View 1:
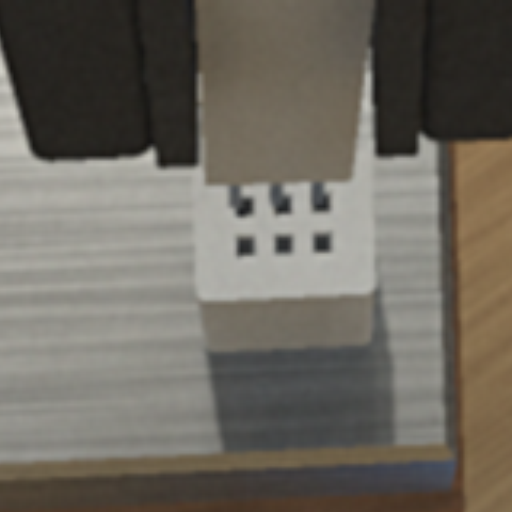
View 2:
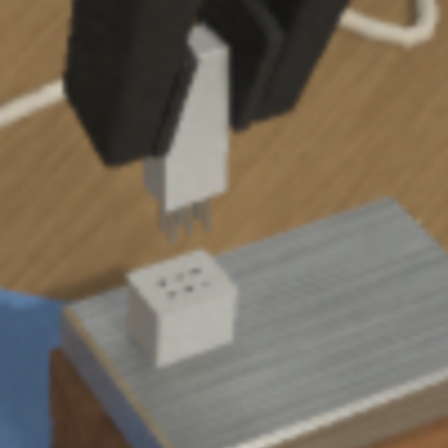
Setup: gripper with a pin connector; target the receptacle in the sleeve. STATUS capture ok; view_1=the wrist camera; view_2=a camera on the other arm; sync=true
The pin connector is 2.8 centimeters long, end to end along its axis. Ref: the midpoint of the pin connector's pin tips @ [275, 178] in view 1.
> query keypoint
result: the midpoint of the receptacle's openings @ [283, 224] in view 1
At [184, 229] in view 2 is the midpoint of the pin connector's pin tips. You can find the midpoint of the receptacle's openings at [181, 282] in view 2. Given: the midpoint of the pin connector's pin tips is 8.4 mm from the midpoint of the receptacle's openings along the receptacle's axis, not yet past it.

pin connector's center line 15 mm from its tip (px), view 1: [279, 60]
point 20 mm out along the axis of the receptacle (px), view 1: [277, 71]
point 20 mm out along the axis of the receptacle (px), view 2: [188, 162]
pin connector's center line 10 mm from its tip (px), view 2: [184, 167]
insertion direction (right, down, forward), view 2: [0.03, 0.72, 0.69]
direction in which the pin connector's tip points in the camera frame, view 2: [0.08, 0.73, 0.68]
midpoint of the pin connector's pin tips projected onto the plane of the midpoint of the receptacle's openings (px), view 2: [181, 277]
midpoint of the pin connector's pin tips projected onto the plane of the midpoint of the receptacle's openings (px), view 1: [277, 236]
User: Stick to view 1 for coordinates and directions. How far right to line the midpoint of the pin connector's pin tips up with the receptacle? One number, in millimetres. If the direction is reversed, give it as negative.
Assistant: 0.4
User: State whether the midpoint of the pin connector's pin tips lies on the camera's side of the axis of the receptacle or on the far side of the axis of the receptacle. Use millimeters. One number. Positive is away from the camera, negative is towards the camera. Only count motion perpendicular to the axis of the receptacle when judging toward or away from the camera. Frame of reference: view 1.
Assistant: -0.7
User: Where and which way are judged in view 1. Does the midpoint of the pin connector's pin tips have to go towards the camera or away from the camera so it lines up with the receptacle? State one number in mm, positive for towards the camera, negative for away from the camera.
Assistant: -0.7
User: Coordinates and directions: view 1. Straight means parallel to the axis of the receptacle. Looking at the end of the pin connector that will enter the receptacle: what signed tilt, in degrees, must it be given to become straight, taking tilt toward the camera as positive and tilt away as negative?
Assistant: 2°
